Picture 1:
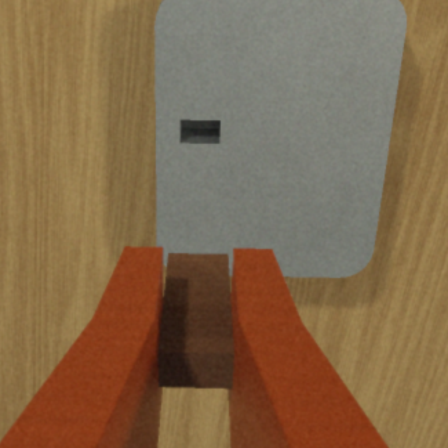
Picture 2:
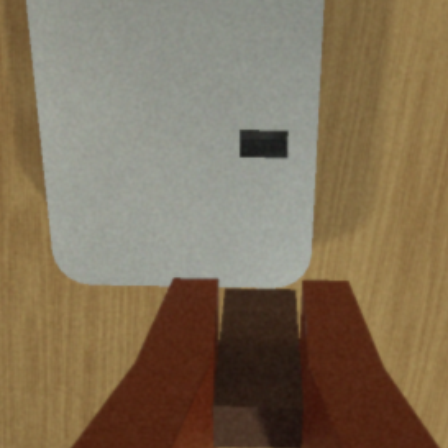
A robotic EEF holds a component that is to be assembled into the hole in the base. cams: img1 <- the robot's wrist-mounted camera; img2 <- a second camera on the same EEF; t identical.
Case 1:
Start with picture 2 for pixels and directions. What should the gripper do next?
It's lined up and straight, so guide it straight in.
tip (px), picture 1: (197, 268)
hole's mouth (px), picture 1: (200, 131)
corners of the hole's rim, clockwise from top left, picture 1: (179, 119), (220, 120), (219, 143), (179, 143)
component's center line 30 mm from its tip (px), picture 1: (195, 368)
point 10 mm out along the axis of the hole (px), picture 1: (199, 143)
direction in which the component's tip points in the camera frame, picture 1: [0.04, -0.51, 0.86]
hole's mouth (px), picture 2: (263, 144)
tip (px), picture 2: (259, 306)
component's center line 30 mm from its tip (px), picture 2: (257, 425)
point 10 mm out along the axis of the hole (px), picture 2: (263, 158)
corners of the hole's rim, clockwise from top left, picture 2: (239, 129), (288, 130), (287, 158), (239, 157)
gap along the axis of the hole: 79.7 mm
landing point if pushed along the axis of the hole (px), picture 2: (263, 143)
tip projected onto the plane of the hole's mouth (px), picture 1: (200, 132)
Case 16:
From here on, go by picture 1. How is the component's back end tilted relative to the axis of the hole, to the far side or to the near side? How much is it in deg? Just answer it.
0.0°
